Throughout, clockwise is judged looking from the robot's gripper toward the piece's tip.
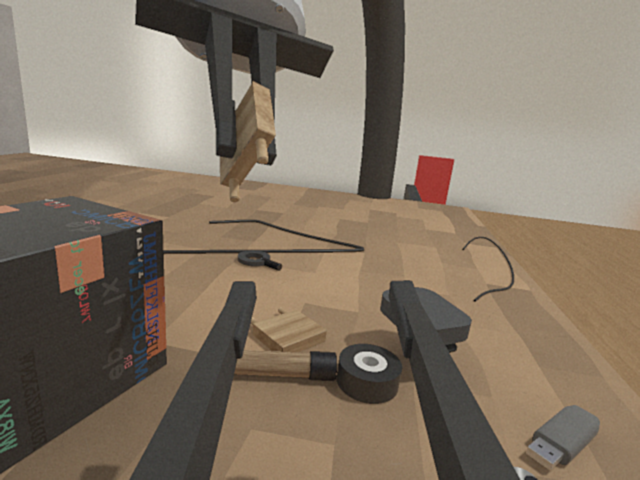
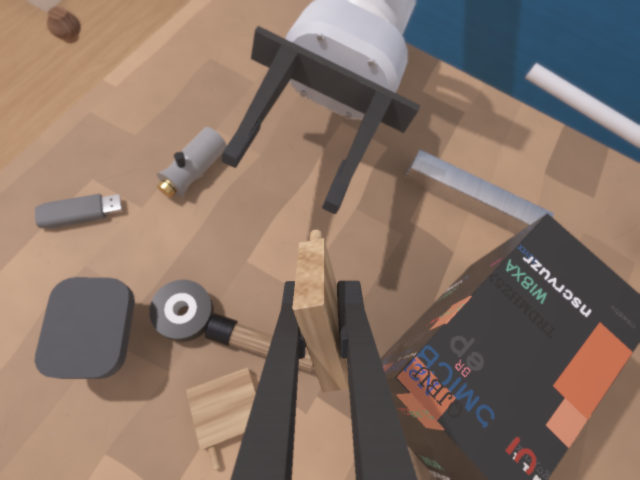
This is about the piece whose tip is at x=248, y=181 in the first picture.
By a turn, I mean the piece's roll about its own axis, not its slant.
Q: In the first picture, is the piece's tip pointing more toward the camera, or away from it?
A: toward
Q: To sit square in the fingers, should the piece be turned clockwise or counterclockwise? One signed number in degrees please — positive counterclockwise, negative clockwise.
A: -13
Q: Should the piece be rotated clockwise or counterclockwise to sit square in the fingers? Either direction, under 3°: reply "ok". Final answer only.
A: clockwise
